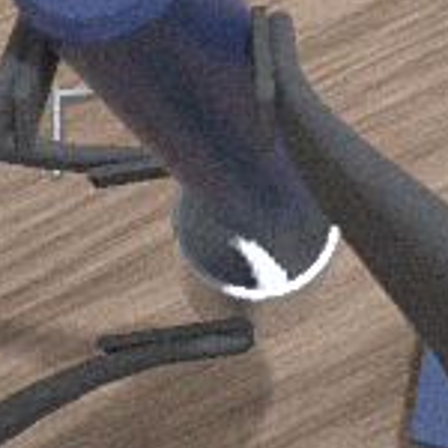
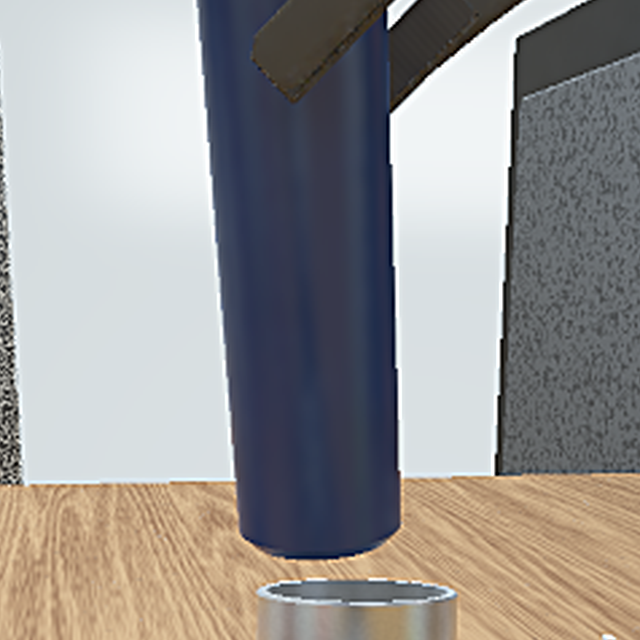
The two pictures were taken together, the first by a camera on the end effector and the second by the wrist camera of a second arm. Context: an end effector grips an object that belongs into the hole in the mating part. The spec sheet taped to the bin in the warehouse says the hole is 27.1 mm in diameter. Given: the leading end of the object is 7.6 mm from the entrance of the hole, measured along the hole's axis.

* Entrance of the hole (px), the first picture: [256, 211]
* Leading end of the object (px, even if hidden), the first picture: [258, 166]
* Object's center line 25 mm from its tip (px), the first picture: [222, 117]
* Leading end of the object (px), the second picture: [321, 538]
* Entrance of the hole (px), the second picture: [357, 590]
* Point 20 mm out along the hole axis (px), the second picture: [359, 455]
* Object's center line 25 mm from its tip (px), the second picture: [312, 370]
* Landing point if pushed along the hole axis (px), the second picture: [320, 588]
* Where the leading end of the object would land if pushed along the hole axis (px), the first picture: [257, 180]
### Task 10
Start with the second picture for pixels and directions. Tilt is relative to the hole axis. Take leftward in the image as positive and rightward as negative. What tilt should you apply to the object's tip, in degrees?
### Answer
3°
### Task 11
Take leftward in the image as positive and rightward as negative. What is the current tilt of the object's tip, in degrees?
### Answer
-3°
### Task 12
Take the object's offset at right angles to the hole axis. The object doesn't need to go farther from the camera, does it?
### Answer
No, it doesn't.
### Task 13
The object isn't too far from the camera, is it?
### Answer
Yes, it is.
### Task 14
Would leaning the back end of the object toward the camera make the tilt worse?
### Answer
Yes
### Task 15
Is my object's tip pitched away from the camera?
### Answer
Yes.
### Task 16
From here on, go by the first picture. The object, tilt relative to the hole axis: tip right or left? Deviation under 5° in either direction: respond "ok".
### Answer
Right
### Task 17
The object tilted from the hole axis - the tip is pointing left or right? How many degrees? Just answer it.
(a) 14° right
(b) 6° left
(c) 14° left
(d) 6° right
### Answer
a
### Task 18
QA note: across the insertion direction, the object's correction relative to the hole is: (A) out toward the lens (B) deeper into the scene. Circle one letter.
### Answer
A
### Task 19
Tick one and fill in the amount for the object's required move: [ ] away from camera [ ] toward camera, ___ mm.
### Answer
Toward camera, 5.7 mm
